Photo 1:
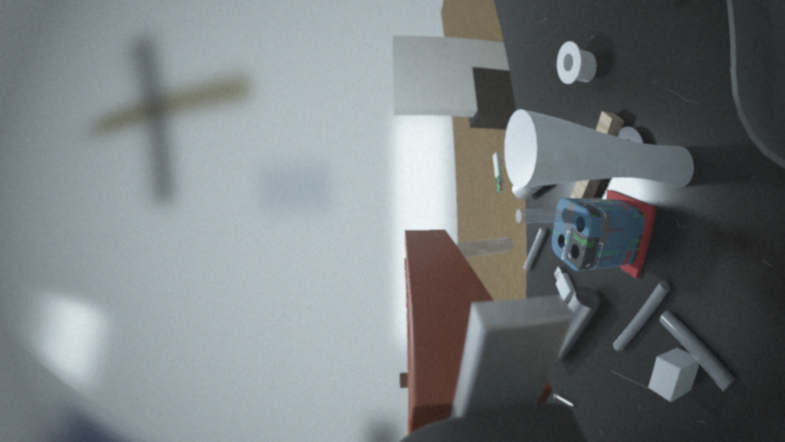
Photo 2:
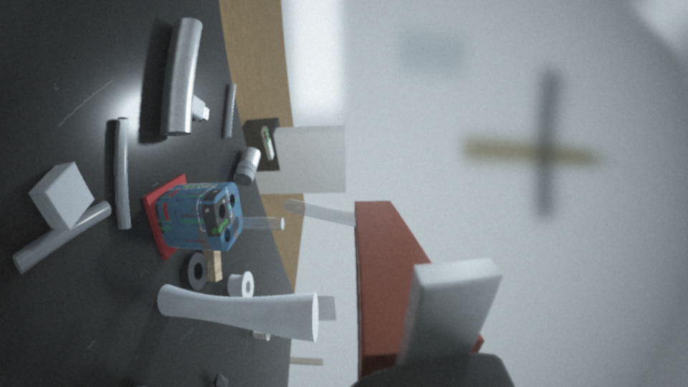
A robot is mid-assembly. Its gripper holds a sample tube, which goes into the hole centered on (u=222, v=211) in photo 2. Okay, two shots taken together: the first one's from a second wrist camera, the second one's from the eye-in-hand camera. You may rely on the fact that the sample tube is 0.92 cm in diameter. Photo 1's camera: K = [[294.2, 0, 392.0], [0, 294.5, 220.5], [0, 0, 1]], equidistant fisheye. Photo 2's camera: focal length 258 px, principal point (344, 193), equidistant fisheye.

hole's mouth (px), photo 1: (575, 251)
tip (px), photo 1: (509, 244)
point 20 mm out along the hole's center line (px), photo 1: (550, 253)
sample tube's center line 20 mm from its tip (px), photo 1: (485, 247)
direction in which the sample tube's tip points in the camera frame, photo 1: [0.94, -0.05, 0.34]
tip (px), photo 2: (287, 204)
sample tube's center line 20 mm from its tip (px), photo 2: (312, 210)
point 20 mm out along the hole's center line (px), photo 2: (247, 211)
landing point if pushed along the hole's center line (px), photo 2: (230, 205)
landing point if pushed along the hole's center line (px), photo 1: (565, 241)

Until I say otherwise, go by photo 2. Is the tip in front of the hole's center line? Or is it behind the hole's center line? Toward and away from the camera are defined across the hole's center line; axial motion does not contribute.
behind

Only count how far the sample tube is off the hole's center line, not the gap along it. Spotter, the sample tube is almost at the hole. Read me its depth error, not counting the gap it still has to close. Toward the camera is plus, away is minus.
-13 mm

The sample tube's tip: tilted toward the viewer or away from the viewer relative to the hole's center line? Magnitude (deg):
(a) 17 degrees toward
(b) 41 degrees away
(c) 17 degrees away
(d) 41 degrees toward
c

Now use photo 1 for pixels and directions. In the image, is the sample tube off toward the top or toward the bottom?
Top

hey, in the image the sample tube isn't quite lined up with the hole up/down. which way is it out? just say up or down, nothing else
up
